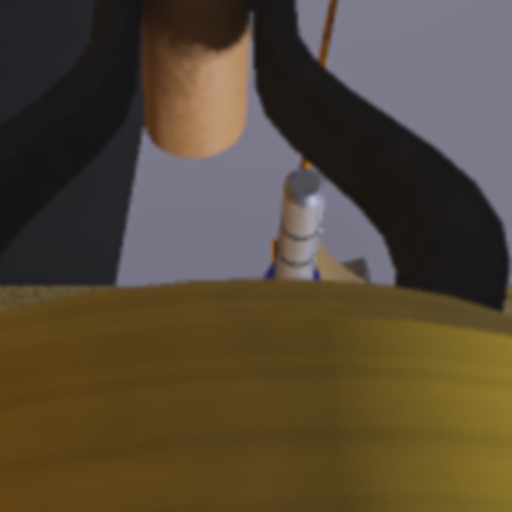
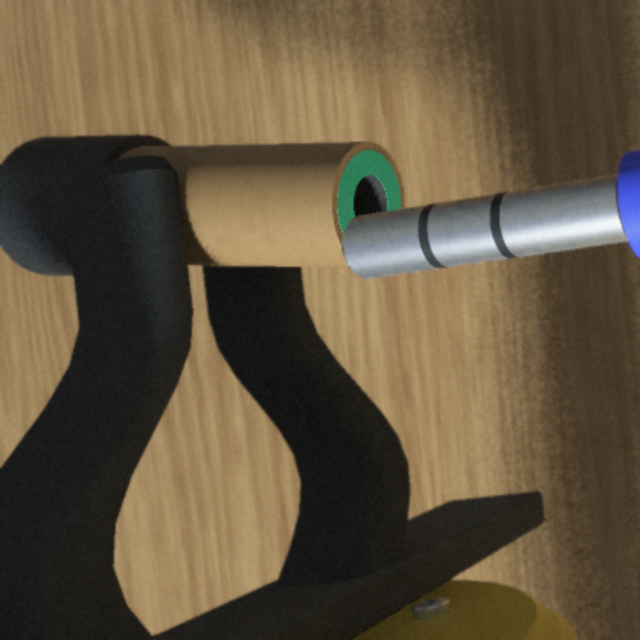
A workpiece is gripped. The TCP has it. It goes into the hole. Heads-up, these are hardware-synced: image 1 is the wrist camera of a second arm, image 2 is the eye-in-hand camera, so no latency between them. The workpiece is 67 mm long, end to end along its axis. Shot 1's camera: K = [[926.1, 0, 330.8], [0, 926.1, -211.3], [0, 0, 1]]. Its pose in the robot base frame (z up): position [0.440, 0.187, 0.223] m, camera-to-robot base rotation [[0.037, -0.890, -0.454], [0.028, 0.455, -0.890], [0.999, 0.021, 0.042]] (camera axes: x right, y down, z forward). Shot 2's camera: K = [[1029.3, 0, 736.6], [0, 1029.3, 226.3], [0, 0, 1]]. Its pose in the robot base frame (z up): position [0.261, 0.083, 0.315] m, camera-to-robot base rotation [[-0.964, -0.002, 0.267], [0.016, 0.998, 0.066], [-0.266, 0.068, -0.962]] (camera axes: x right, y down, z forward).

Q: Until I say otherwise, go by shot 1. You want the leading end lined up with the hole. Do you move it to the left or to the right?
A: left
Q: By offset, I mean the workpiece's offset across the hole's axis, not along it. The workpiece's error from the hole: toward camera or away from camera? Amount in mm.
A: Toward camera, 3.9 mm.
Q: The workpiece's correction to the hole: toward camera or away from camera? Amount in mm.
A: Away from camera, 3.9 mm.
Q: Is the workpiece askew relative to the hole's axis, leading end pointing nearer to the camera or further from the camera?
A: nearer
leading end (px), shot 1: (305, 183)
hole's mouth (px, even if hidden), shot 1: (195, 117)
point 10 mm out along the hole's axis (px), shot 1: (195, 165)
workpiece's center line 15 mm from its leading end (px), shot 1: (298, 238)
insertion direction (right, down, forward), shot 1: [0.07, -0.89, -0.45]
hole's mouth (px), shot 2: (370, 204)
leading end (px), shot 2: (354, 248)
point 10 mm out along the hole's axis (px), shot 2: (448, 204)
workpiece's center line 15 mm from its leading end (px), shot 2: (491, 227)
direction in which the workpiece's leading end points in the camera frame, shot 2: [-0.96, 0.14, 0.23]
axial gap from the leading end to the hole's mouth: 8.8 mm
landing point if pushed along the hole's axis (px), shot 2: (278, 248)
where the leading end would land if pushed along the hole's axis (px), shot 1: (308, 140)
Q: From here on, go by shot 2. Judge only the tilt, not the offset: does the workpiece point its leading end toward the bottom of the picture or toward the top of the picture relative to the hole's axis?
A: down
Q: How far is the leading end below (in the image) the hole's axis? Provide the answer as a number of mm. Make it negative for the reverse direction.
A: 4.8
